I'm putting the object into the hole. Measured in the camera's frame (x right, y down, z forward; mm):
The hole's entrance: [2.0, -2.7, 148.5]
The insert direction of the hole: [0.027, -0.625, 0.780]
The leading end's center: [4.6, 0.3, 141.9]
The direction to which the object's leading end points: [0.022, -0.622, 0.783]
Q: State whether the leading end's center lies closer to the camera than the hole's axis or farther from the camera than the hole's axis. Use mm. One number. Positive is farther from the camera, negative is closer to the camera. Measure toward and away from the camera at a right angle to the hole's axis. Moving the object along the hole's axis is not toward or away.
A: -1.8
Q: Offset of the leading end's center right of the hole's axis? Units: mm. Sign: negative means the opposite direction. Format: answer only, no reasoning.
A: 2.8
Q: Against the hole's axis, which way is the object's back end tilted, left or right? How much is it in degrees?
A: 0 degrees
